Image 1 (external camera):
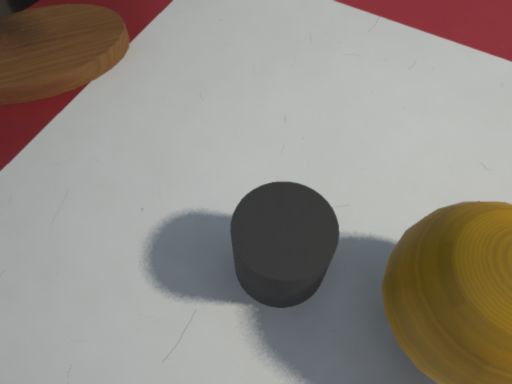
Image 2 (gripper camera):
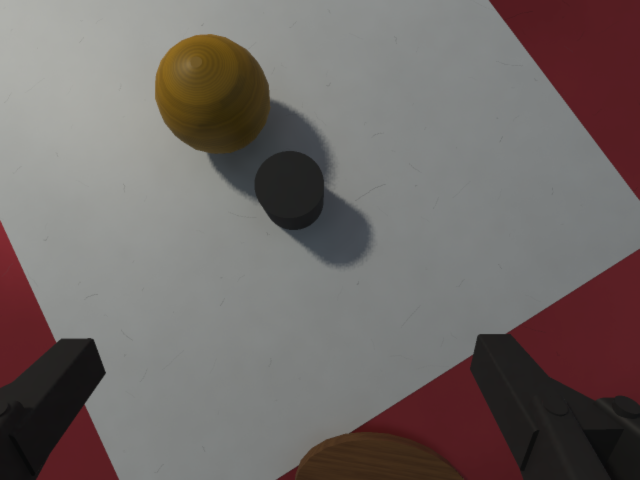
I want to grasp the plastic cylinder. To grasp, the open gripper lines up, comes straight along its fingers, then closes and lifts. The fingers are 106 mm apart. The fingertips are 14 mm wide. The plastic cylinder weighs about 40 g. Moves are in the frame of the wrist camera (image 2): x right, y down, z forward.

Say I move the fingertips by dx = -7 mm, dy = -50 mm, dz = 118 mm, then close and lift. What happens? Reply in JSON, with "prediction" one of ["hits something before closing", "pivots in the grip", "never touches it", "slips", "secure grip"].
{"prediction": "secure grip"}
